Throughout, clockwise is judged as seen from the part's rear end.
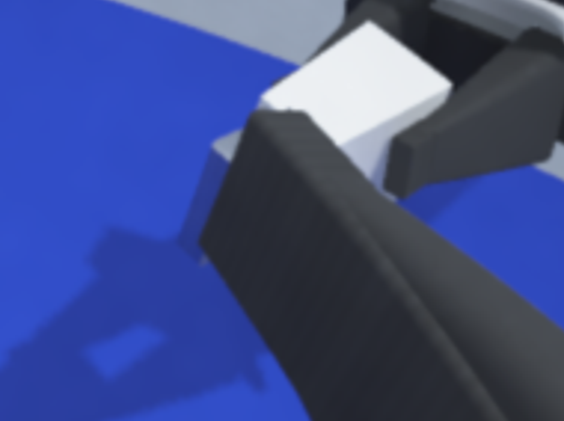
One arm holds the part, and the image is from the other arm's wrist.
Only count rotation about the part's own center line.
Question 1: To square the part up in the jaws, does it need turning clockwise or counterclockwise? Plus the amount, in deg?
15 degrees clockwise

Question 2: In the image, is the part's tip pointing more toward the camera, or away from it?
Toward
